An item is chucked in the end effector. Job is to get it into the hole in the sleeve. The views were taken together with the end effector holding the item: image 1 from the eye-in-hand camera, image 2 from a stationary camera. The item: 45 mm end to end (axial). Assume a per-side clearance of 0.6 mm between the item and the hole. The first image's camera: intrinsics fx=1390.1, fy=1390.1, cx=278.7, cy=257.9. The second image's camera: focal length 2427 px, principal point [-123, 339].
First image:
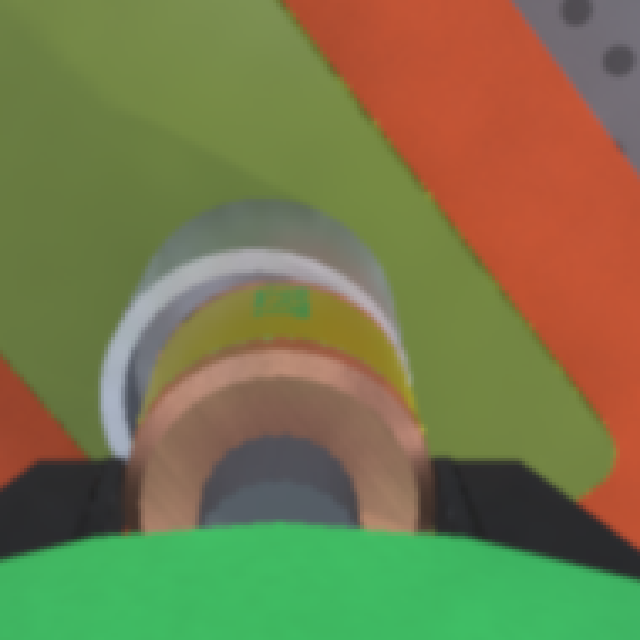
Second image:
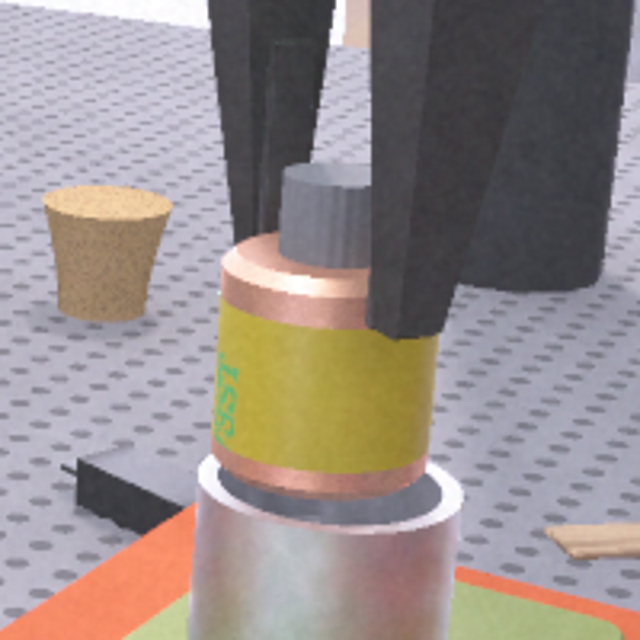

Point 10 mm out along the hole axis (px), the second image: [335, 419]
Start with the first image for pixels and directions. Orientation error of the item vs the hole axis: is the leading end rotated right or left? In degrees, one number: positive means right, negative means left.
-1
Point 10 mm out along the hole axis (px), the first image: [252, 428]
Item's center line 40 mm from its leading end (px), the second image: [336, 207]
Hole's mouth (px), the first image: [255, 400]
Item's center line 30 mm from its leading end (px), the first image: [279, 496]
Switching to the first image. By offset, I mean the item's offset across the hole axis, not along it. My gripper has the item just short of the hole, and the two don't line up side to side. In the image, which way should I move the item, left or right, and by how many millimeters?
Left, 2.9 mm
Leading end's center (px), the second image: [317, 467]
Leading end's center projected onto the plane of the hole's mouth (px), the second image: [316, 476]
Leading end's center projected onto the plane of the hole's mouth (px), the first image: [279, 396]
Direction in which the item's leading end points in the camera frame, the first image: [0.00, -0.23, 0.97]
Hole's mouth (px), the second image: [329, 482]
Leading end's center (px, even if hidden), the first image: [279, 400]
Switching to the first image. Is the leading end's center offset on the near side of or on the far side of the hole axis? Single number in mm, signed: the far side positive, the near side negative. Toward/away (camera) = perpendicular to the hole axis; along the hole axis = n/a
-0.9
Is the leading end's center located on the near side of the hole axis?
Yes
